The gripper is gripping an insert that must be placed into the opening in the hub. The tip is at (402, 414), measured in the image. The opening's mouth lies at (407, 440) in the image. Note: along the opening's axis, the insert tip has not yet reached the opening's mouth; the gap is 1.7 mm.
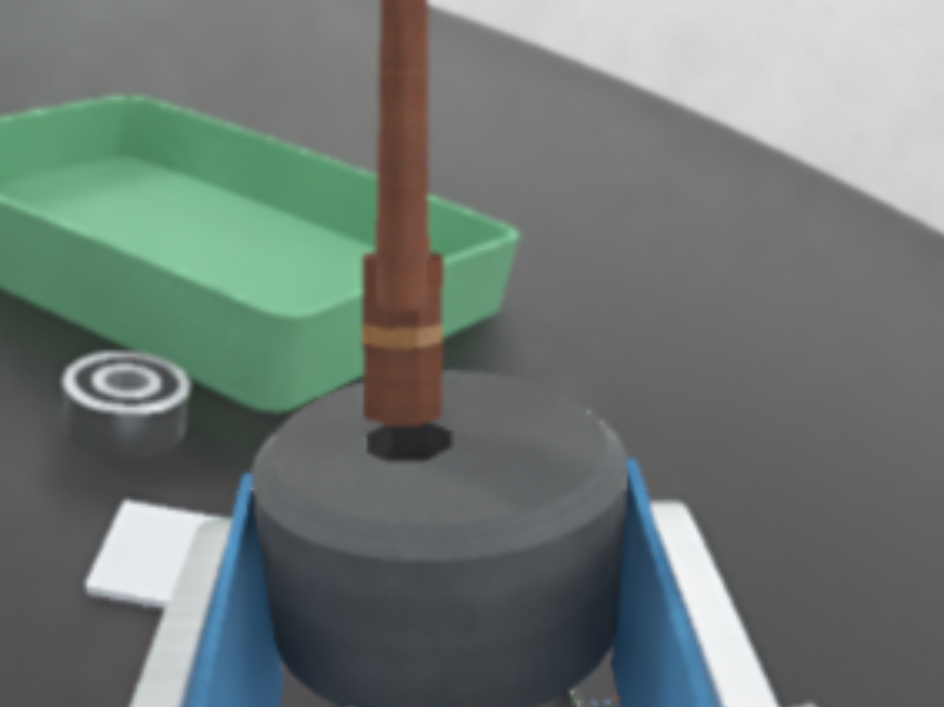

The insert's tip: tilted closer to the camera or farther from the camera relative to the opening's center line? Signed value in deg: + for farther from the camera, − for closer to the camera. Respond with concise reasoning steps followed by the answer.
If it were straight, the insert would be seen about 64° from end-on
It's seen about 73° from end-on
Its rear end leans 73 - 64 = 9° farther from the camera, so its tip points closer to the camera
Answer: -9
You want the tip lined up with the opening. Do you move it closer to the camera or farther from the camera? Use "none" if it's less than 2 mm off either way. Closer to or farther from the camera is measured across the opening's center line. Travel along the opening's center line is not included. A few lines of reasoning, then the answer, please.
Tip at (402, 414), opening at (407, 440)
Gap along the axis ≈ 1.7 mm
Pushed straight in, it lands at (403, 433)
Its miss has a component of 7.3 px farther from the camera
Scale that way ≈ 5.98 px/mm
Offset = 7.3 / 5.98 = 1.2 mm
Answer: none
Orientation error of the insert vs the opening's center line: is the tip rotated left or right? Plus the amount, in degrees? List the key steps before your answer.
Tip at (402, 414)
20 mm back along its center line: (403, 148)
If it were straight, that would be at (390, 155)
The difference has a component of 13.1 px right
At about 14.53 px/mm, that's 13.1 / 14.53 = 0.9 mm
Its rear end leans asin(0.9 / 20) = 3° that way, so its tip points left
Answer: Left, 3°
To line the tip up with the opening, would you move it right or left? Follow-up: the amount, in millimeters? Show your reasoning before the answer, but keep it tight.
Tip at (402, 414), opening at (407, 440)
Gap along the axis ≈ 1.7 mm
Pushed straight in, it lands at (403, 433)
Its miss has a component of 3.8 px left
Scale that way ≈ 13.28 px/mm
Offset = 3.8 / 13.28 = 0.3 mm
Answer: Right, 0.3 mm
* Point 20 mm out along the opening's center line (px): (395, 182)
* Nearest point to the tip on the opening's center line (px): (406, 420)
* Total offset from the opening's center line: 1.3 mm
